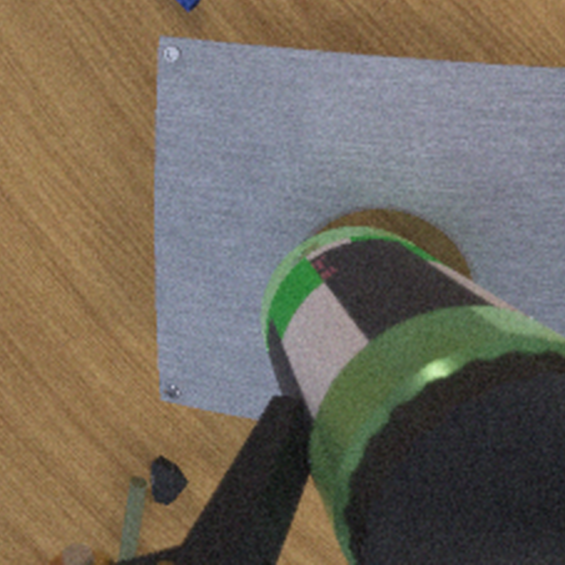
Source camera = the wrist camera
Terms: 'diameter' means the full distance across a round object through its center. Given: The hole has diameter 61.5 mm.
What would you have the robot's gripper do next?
Tilt the grasped container's rear end 18° left and 14° away from the camera, pivoting on its leading end. Move the grasped container 6.7 mm right and 2.4 mm toward the camera. Then push it straight in.
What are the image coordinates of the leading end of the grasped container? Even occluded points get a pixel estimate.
(353, 314)
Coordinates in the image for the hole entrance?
(382, 295)
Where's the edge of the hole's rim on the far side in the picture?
(356, 367)
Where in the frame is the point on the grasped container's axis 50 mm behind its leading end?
(395, 366)
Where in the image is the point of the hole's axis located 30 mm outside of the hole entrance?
(370, 332)
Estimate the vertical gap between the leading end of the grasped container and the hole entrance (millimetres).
17.0 mm
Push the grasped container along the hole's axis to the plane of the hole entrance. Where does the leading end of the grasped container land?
(361, 294)
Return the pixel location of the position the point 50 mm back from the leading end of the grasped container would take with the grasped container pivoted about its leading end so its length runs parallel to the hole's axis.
(323, 389)
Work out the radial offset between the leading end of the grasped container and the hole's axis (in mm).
7.1 mm
